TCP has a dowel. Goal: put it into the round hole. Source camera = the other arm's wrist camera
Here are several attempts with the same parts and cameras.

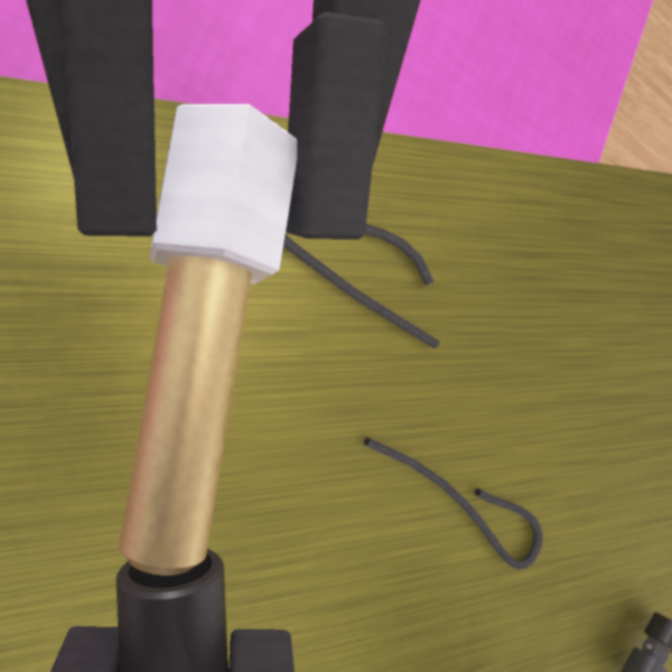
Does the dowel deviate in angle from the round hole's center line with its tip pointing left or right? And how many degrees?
Left, 12°
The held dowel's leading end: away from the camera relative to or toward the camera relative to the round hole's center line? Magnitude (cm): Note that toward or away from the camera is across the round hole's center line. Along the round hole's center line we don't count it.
Toward, 0.45 cm
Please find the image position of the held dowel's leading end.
(160, 560)

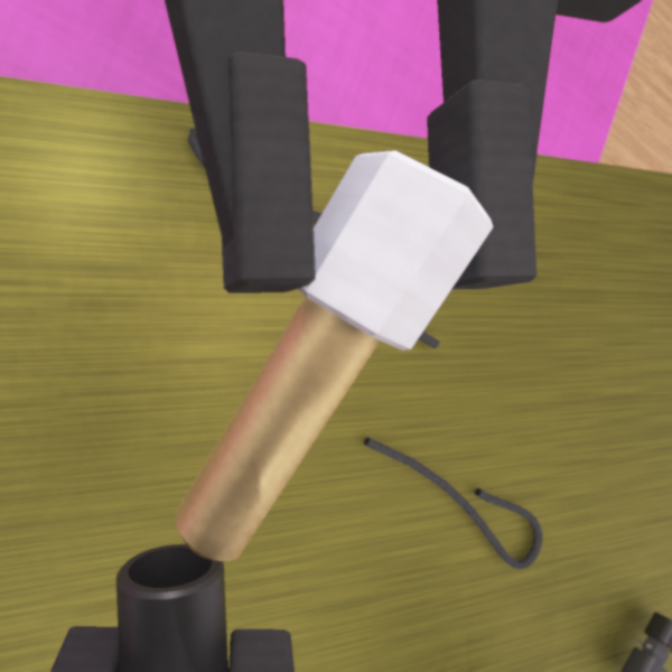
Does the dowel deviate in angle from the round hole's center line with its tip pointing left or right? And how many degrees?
Left, 29°
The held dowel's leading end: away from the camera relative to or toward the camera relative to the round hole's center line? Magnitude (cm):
Away, 0.17 cm
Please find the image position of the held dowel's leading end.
(204, 537)

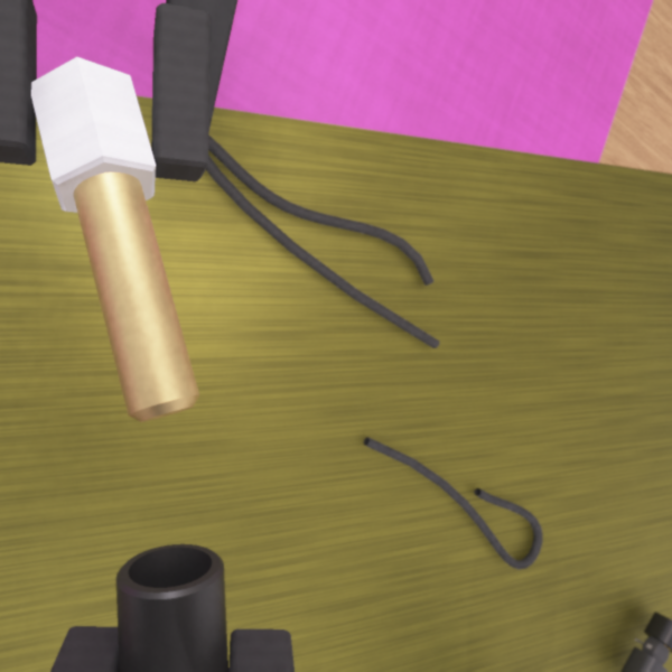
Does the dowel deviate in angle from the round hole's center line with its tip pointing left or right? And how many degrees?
Right, 12°
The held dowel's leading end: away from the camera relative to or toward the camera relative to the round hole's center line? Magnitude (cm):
Away, 0.46 cm
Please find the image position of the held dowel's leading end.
(167, 414)

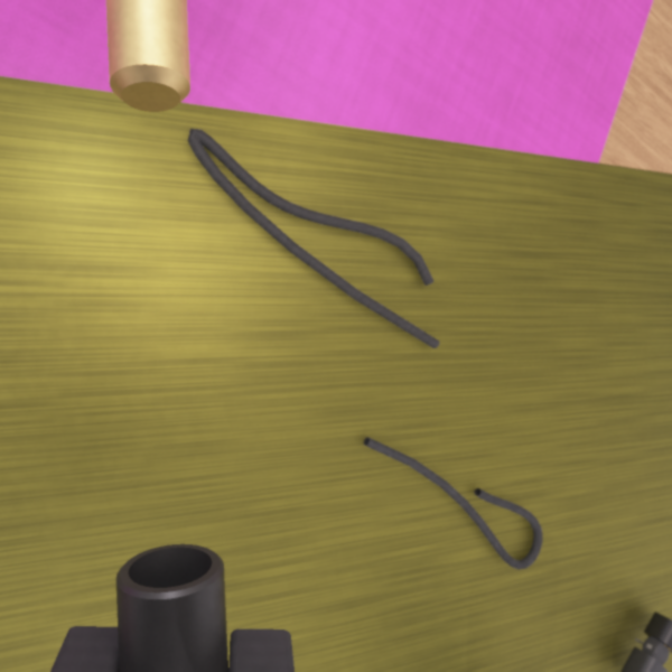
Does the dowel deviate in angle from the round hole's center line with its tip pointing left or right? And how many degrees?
0°
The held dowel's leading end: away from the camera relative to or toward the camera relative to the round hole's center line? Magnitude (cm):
0.00 cm
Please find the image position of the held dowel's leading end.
(151, 97)

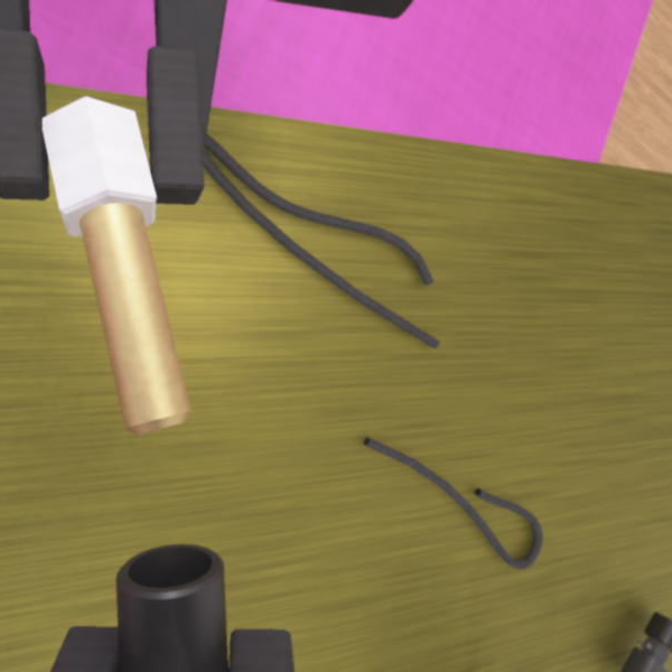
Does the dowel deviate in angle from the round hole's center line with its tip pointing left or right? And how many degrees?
Right, 11°
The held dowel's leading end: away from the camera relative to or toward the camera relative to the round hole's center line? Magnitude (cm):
Away, 0.93 cm
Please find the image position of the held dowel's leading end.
(160, 429)

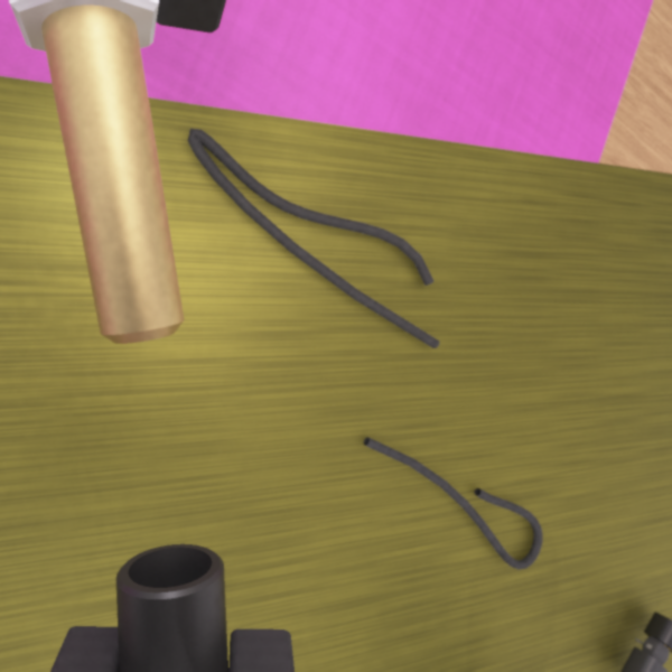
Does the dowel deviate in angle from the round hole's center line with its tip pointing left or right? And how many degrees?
Right, 7°
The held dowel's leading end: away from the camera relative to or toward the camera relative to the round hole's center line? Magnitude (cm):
Toward, 0.18 cm
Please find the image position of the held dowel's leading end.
(144, 337)

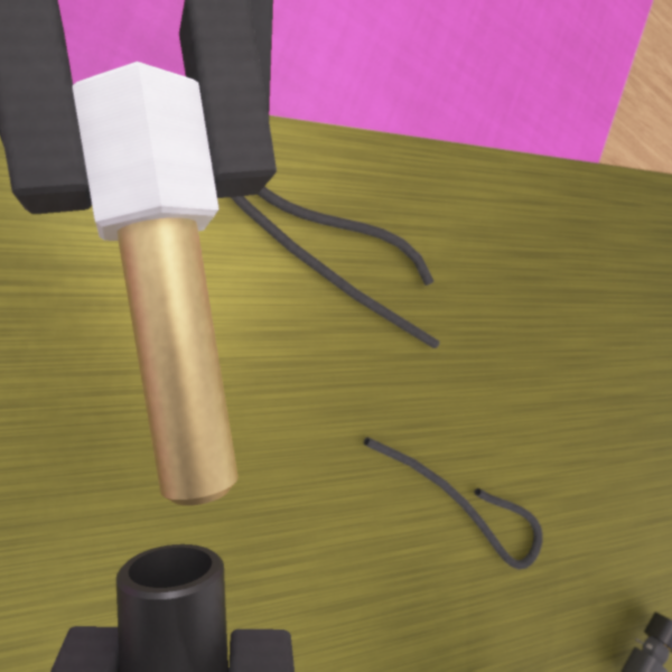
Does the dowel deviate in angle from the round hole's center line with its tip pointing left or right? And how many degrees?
Right, 7°
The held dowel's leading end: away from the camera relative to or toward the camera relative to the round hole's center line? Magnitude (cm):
Away, 0.05 cm
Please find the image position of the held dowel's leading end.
(201, 493)
